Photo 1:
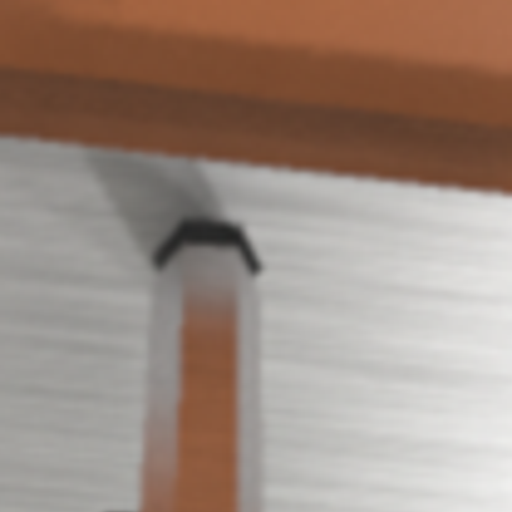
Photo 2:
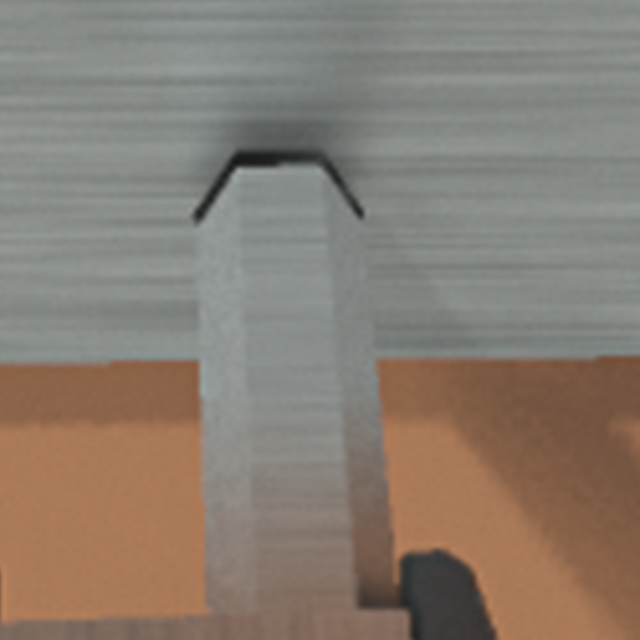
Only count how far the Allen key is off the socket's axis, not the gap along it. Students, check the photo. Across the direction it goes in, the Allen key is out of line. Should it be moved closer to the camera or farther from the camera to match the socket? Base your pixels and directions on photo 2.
Farther
